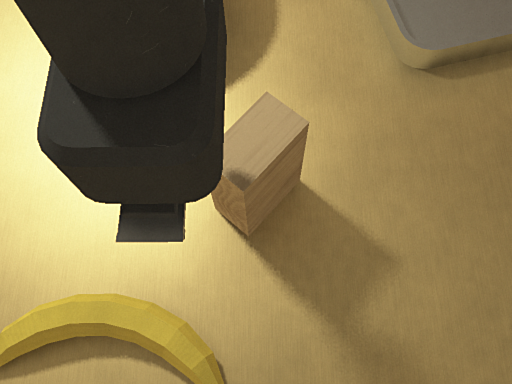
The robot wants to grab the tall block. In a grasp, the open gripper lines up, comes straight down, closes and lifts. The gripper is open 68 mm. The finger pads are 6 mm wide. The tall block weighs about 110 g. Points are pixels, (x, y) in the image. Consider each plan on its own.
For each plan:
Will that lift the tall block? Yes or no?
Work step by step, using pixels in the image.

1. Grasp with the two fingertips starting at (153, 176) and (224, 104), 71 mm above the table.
Way in: clear.
Between the pads: nothing. They close 19 mm to the side of it.
Answer: No

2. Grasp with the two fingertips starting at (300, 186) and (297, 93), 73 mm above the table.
Way in: clear.
The fingers overlap it by 17 mm from their tips.
They meet a corner or a slope.
That's too steep for friction to hold.
Answer: No

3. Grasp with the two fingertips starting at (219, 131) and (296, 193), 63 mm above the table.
Way in: clear.
The fingers overlap it by 27 mm from their tips.
Width at the pads: 34 mm
Once gripped, the pads press on it head-on.
Weight: about 110 g
Center of mass: (256, 170), 2 mm horizontally from the middle of where it's gripped
The pads can hold that.
Answer: Yes
